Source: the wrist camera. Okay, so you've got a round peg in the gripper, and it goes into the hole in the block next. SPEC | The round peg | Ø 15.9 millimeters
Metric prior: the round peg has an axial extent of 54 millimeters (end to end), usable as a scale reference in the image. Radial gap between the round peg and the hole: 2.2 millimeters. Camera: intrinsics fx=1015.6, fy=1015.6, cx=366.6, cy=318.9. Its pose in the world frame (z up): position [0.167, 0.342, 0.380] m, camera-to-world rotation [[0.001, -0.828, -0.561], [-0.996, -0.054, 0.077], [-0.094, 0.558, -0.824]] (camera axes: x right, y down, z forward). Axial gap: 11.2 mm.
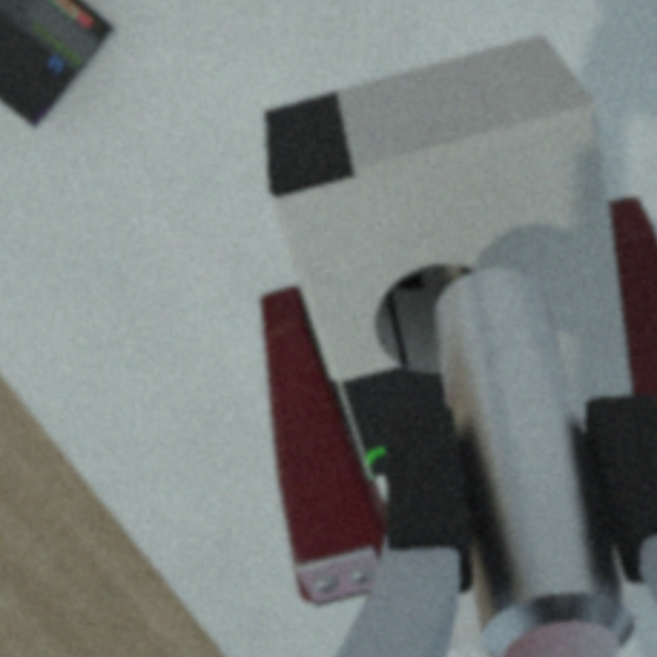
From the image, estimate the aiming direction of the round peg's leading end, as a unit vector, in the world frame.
[0.15, 0.14, -0.98]
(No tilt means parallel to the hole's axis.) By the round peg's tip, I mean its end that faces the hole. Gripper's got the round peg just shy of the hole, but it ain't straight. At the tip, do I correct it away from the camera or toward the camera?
Away
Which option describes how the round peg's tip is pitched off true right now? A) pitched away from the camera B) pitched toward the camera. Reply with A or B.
B
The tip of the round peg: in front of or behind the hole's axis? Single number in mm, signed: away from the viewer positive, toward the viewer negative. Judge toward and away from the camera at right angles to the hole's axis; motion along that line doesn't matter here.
-8.0
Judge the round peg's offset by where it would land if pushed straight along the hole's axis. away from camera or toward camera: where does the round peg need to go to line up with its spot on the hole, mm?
away from camera, 8.0 mm
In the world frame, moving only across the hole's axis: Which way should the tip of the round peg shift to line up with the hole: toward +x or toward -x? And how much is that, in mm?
-x, 10.0 mm
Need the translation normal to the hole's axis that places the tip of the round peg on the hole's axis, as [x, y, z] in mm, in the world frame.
[-10.0, 4.6, 1.0]
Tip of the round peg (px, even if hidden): (489, 302)
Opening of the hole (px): (440, 320)
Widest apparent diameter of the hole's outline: 131 px
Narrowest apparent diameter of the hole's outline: 107 px
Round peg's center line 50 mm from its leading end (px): (554, 620)
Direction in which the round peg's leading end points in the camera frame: [-0.05, -0.68, 0.73]
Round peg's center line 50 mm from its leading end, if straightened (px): (590, 570)
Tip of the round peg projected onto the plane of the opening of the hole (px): (474, 262)
